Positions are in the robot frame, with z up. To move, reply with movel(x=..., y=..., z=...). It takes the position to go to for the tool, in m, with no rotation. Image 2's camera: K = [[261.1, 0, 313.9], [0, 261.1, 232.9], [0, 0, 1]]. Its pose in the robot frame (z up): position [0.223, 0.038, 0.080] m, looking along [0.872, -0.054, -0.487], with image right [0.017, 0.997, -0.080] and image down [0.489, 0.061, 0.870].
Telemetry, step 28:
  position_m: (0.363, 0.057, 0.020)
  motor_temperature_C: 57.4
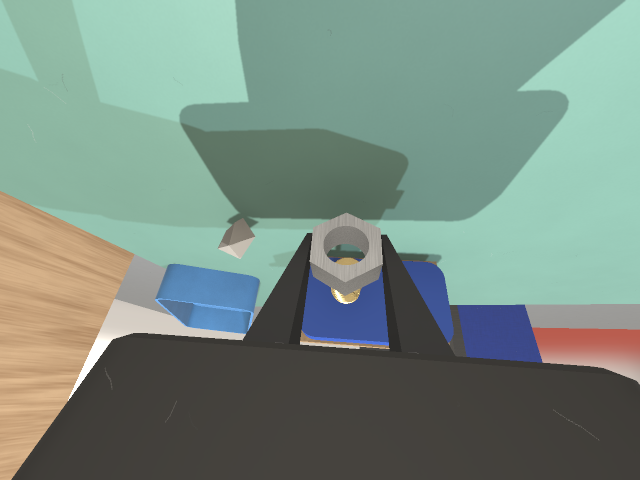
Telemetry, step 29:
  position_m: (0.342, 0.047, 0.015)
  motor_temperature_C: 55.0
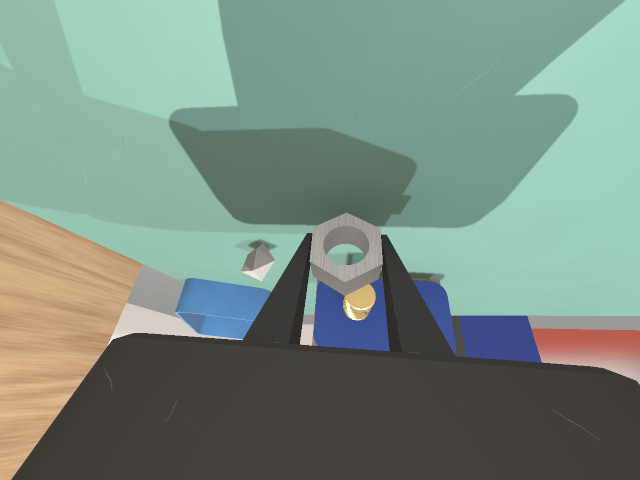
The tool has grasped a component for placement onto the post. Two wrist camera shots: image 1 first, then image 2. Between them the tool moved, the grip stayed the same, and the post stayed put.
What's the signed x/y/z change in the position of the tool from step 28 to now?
(-0.021, -0.010, -0.005)
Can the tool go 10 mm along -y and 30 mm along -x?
movel(x=0.312, y=0.037, z=0.015)
